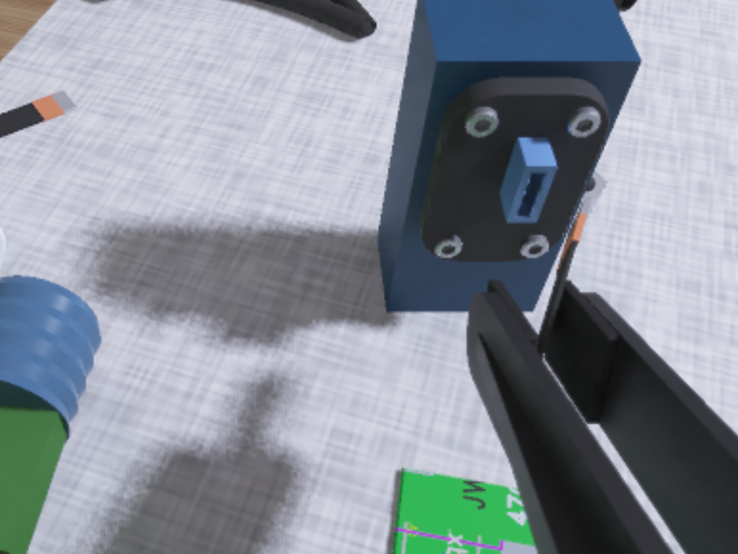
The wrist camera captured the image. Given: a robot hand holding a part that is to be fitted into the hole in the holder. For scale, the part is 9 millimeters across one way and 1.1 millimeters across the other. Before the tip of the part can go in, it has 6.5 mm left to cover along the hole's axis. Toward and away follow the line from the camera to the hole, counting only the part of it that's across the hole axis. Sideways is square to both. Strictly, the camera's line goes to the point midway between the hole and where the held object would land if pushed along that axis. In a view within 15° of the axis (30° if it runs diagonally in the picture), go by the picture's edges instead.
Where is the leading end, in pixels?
(580, 214)
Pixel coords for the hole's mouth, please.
(531, 195)
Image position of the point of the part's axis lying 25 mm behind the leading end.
(545, 328)
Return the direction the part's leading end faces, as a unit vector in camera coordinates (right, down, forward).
[0.40, -0.78, 0.48]
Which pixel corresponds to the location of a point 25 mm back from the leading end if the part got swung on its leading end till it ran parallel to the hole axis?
(619, 332)
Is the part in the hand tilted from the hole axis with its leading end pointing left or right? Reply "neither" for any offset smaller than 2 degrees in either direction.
right
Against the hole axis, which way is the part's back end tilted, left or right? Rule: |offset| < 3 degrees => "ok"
left
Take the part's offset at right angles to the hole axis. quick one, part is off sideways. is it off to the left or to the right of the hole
to the right
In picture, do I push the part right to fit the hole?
No
